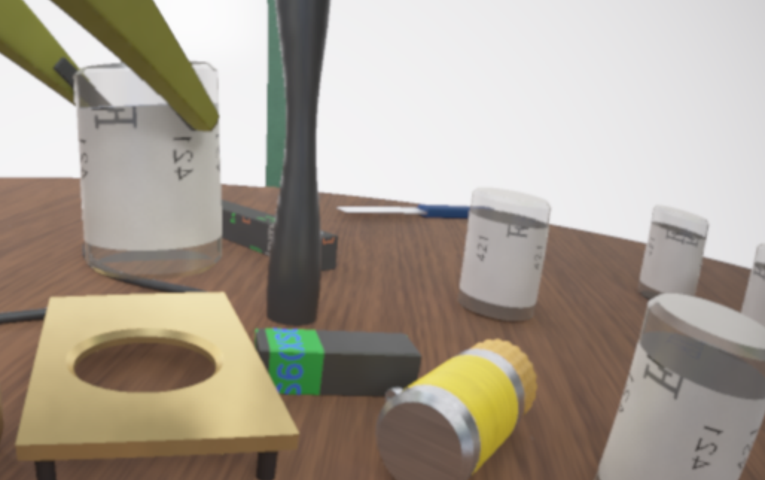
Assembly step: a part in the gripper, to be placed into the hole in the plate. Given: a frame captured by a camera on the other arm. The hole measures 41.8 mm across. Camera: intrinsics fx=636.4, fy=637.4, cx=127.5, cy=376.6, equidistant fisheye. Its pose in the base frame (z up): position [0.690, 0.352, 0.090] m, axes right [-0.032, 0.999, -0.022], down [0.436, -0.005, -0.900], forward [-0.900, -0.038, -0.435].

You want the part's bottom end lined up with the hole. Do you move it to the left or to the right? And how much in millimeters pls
Left, 2.9 mm

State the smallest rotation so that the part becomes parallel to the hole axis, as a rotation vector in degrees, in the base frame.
[-2, 1, 0]

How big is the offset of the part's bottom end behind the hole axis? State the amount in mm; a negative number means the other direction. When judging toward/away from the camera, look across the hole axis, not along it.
5.6

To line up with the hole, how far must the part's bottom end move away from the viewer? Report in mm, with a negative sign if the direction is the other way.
-5.6

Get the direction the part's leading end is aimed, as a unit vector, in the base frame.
[0.01, 0.03, -1.00]

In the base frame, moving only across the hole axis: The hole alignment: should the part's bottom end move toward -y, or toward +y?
-y

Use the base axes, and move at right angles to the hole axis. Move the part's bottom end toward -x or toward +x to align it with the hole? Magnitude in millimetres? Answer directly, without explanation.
+x, 5.6 mm

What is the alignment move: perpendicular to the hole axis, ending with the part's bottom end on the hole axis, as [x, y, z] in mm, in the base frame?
[5.6, -2.9, 0.0]
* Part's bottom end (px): (153, 262)
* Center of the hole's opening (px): (144, 356)
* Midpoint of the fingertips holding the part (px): (153, 122)
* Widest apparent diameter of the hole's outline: 144 px
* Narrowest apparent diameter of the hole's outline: 59 px
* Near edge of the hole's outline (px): (144, 389)
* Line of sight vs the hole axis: 66°
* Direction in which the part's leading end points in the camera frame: [0.05, 0.91, 0.42]
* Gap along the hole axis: 26.5 mm
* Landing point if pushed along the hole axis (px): (154, 349)
